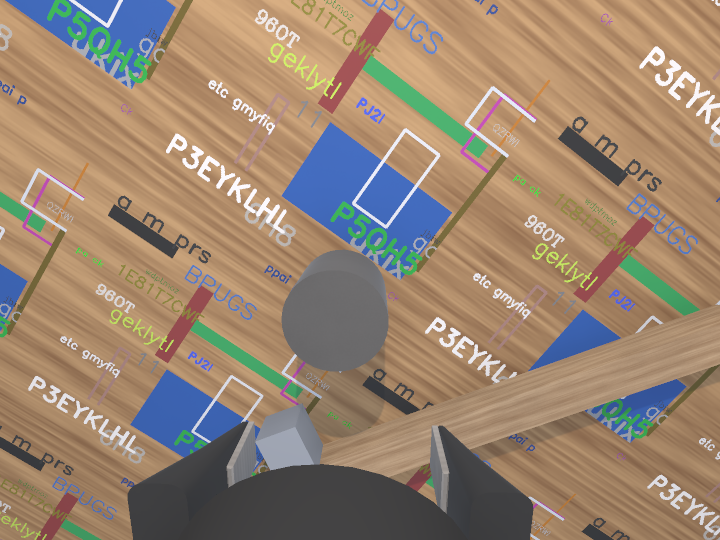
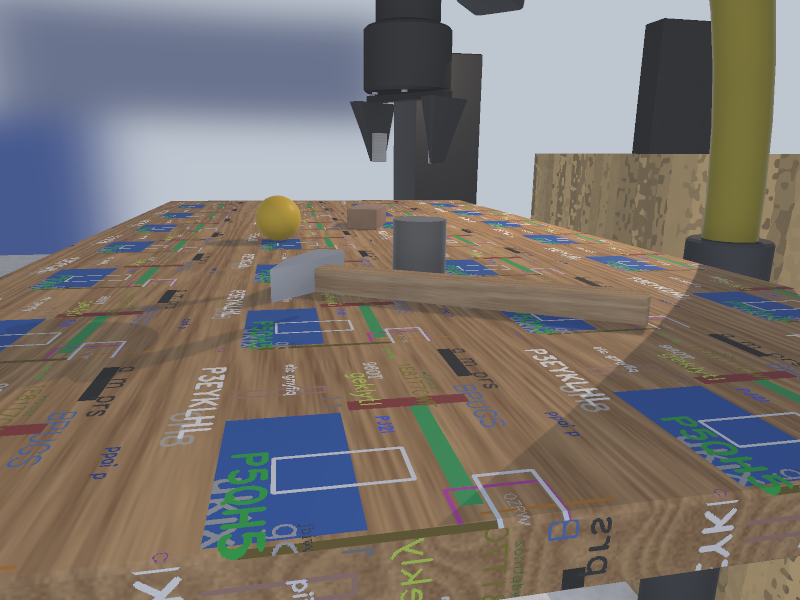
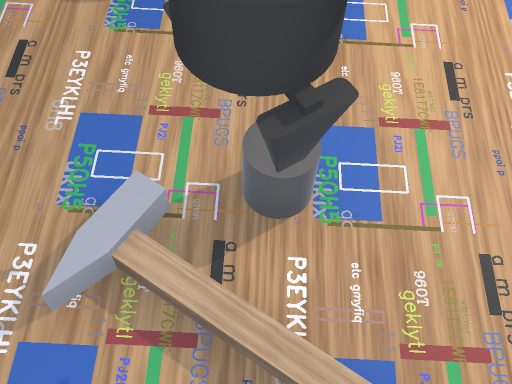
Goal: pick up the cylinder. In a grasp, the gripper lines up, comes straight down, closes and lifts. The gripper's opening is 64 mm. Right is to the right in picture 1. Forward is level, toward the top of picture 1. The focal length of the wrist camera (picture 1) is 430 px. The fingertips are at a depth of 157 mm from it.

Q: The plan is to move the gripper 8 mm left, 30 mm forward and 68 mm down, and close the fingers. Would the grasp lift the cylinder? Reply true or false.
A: true

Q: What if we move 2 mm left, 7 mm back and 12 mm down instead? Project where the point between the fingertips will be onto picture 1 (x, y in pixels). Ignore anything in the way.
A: [340, 439]

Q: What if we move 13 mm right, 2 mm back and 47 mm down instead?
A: [377, 386]
